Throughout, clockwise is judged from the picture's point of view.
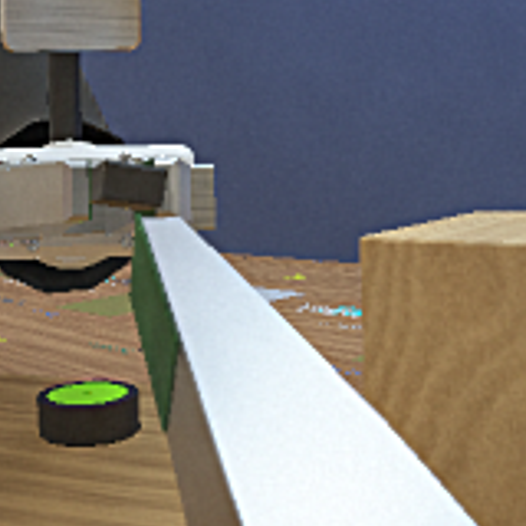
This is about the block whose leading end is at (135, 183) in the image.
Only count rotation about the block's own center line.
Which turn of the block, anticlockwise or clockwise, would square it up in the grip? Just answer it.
anticlockwise
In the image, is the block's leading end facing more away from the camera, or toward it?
toward
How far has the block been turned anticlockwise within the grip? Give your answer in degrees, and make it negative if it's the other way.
-10
